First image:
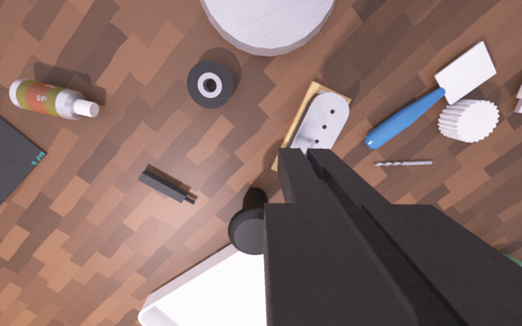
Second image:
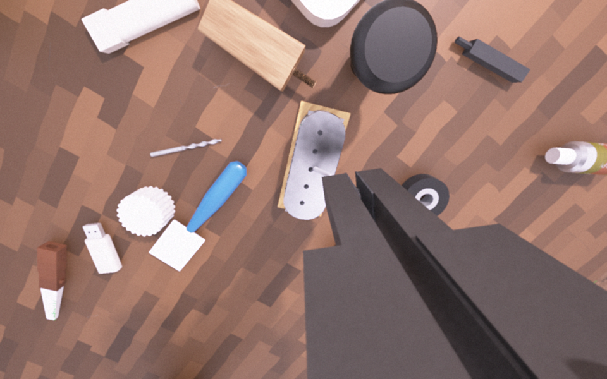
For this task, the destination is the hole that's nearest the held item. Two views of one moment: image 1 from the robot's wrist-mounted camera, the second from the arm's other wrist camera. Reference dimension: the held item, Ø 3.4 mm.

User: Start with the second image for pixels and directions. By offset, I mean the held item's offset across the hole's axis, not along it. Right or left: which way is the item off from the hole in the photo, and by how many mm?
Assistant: Right, 3.1 mm

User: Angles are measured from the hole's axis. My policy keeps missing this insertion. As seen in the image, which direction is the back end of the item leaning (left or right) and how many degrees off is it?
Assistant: Right, 20.3 degrees

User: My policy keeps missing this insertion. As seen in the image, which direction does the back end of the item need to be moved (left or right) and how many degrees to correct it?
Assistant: Left, 20.3 degrees

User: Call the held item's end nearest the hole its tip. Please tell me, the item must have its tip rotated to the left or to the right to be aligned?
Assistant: To the right.
